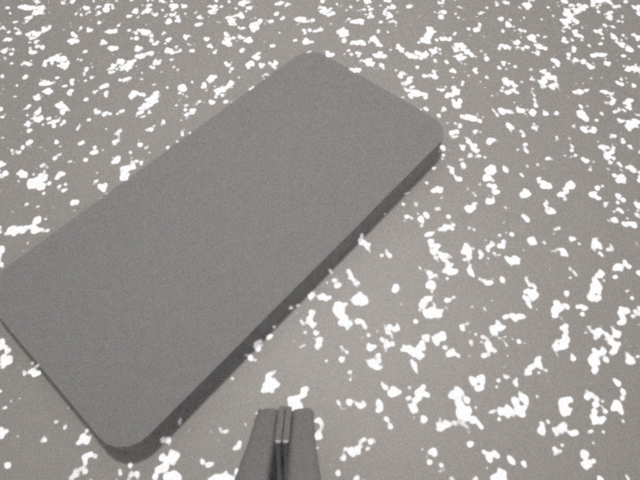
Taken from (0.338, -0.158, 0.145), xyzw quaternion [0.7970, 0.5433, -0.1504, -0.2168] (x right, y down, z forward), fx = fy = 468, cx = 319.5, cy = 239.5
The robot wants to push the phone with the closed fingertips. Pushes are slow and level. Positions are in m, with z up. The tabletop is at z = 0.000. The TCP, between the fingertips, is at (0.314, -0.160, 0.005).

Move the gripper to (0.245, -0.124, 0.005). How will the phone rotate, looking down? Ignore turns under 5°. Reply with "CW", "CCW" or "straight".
CCW
